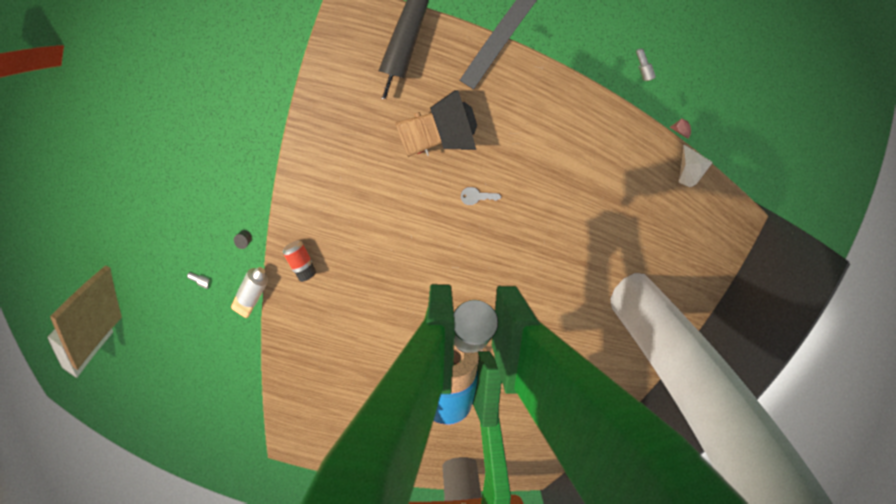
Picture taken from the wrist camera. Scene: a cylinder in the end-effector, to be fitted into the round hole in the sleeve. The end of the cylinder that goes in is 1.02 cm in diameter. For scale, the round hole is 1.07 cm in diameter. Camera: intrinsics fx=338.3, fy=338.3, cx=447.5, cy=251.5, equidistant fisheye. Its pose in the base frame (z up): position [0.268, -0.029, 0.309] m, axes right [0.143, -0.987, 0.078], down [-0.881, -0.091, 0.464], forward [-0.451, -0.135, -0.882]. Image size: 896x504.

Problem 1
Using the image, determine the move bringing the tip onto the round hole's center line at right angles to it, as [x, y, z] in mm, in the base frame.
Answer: [-0.5, 6.2, -1.2]

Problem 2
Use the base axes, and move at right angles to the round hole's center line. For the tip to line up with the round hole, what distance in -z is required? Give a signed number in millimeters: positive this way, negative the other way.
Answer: 1.2

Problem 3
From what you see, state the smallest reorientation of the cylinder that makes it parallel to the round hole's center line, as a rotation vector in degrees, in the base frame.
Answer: [-3, 27, -2]

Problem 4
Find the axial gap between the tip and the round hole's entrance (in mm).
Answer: 10.8

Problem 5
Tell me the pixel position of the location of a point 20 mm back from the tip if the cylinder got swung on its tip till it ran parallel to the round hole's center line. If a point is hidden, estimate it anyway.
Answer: (469, 311)

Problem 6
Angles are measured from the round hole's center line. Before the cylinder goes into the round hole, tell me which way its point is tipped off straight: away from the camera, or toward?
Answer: Away

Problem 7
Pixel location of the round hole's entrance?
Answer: (450, 355)

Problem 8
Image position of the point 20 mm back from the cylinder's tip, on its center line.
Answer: (470, 331)

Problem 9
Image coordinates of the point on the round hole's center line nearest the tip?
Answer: (451, 340)

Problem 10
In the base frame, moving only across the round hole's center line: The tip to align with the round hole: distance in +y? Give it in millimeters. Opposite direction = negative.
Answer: 6.2

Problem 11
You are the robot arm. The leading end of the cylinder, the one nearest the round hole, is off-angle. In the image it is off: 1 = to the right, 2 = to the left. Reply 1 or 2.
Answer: 2

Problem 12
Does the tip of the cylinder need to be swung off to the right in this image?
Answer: Yes.

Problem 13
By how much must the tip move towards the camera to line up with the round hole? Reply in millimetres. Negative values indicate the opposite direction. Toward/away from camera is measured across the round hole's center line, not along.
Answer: -0.1

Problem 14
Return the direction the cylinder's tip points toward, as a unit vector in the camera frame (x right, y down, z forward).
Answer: [-0.05, 0.45, 0.89]

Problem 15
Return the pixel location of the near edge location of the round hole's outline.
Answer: (449, 364)

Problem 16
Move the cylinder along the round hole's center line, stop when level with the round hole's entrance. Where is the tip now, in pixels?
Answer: (463, 356)

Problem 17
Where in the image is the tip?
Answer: (465, 342)
